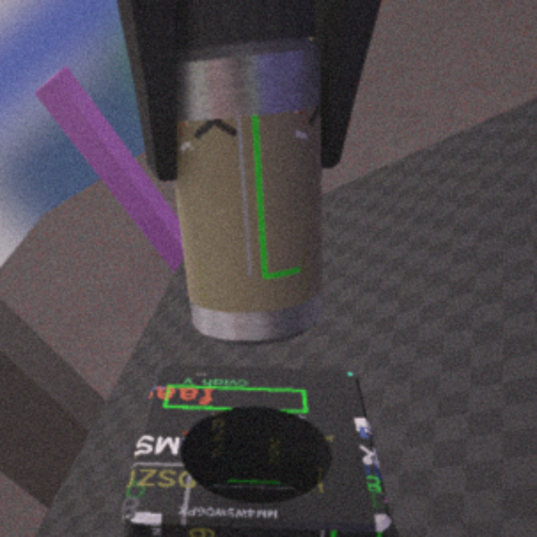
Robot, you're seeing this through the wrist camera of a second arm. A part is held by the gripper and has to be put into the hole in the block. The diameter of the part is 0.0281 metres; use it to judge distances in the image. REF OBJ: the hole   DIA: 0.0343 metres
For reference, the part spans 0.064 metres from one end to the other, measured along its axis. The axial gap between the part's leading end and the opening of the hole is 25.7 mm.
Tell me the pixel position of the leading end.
(258, 323)
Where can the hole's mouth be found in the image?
(256, 450)
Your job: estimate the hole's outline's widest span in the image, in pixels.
151 px
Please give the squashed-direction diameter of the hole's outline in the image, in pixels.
97 px
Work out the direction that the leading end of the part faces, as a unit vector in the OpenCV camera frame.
[0.09, 0.85, 0.51]
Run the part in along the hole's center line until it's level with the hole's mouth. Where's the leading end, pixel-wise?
(253, 417)
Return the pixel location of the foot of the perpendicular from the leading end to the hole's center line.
(261, 352)
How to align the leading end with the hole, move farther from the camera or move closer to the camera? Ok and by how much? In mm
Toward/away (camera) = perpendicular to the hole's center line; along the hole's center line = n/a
Closer, 12.3 mm
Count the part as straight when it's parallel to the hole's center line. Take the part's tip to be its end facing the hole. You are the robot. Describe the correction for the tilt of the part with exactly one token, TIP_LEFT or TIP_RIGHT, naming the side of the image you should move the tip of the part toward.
TIP_LEFT
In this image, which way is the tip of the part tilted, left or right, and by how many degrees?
Right, 7 degrees
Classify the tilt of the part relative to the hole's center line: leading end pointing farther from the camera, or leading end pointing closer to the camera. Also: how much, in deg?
Closer, 6°
